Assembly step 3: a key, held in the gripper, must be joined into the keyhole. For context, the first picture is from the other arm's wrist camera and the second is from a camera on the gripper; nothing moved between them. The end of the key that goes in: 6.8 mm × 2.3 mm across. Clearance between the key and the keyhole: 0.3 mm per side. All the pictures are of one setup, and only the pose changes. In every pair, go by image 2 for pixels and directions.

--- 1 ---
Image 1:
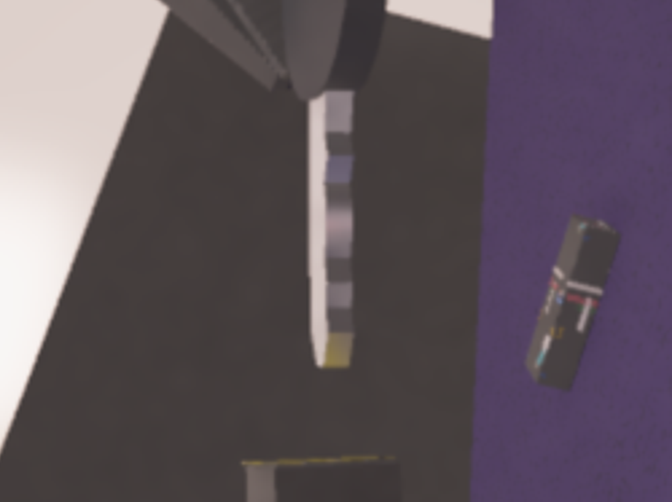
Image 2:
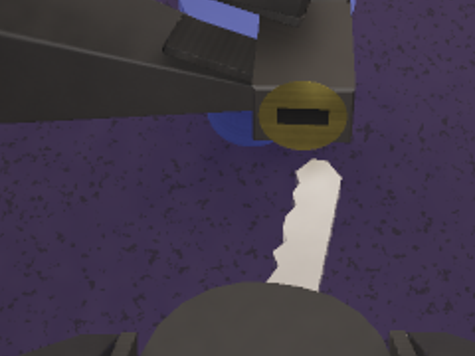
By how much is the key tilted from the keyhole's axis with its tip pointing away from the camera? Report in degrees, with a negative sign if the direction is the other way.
0

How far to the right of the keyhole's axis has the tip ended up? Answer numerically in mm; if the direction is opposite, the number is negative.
2.5
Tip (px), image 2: [319, 166]
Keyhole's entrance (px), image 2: [302, 116]
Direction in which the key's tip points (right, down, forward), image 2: [0.21, -0.60, 0.77]

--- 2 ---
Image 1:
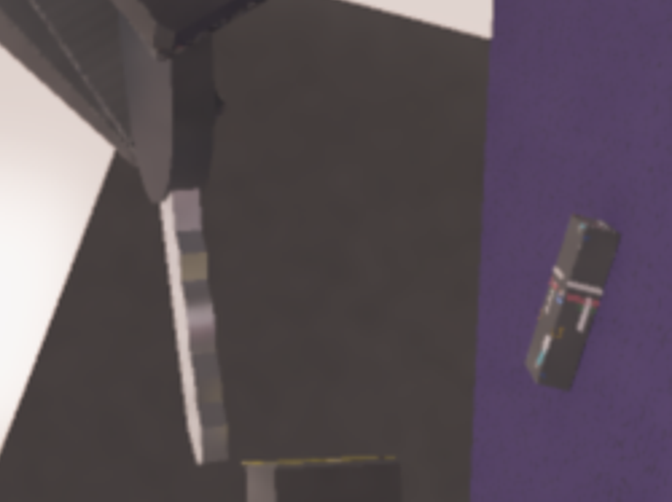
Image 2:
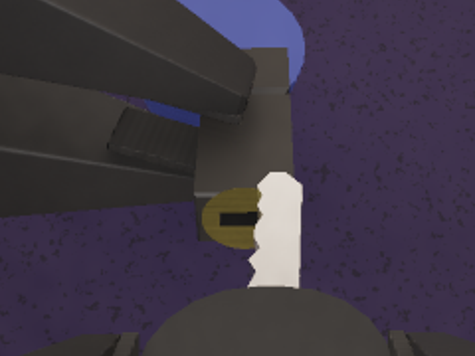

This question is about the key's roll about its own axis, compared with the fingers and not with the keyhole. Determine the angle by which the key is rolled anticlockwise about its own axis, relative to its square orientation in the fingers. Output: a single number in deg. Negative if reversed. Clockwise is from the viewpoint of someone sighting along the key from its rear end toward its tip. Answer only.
4

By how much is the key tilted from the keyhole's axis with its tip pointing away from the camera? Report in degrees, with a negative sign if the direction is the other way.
6

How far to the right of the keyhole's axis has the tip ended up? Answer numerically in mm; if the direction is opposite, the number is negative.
4.8
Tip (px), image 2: [278, 178]
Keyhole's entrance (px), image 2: [244, 219]
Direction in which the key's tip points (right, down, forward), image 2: [0.05, -0.54, 0.84]

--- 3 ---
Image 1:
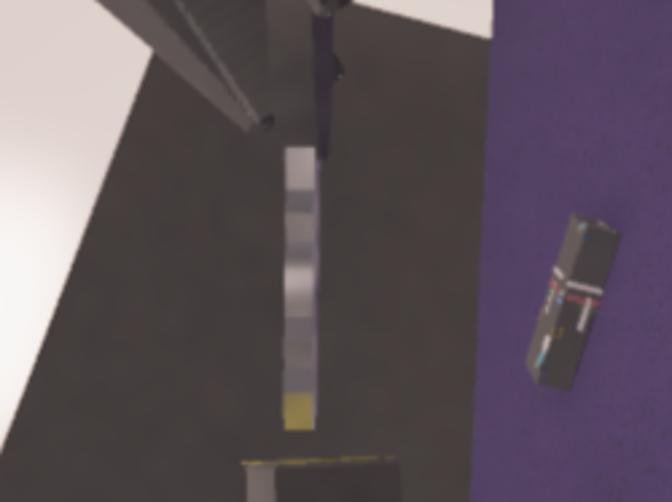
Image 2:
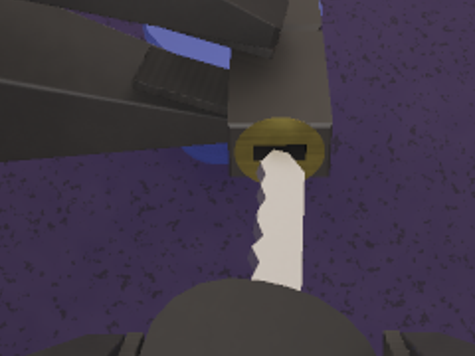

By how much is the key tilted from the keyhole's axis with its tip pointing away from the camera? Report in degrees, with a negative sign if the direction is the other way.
-2

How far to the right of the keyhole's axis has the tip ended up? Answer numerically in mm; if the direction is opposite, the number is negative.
-0.1
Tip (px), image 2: [278, 157]
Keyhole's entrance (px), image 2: [279, 152]
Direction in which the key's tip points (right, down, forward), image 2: [0.05, -0.65, 0.76]
